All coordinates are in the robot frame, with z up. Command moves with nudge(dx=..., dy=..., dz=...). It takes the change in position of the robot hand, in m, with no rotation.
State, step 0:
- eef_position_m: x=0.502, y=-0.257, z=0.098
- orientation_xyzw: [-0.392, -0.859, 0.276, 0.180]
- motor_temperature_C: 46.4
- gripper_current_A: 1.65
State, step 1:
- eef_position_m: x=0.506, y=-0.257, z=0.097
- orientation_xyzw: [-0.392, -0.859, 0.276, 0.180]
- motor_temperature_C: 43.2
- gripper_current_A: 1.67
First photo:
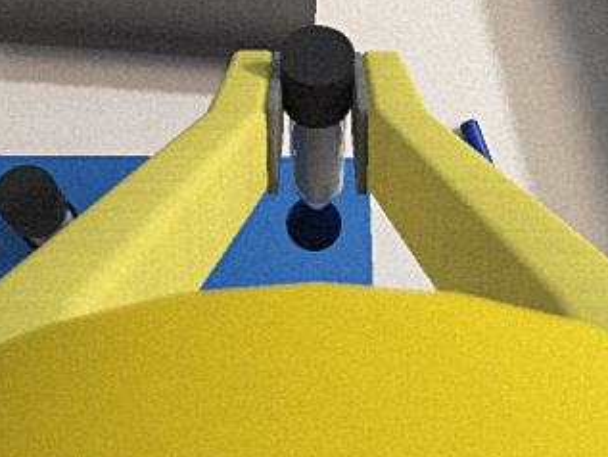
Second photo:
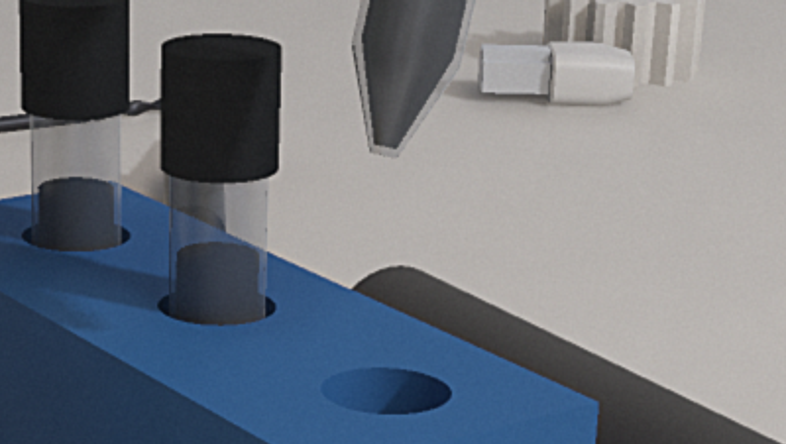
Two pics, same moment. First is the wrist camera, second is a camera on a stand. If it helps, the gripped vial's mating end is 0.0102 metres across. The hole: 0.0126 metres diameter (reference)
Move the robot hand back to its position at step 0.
nudge(dx=-0.004, dy=0.000, dz=0.001)
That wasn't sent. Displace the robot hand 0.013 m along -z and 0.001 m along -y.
nudge(dx=0.000, dy=-0.001, dz=-0.013)
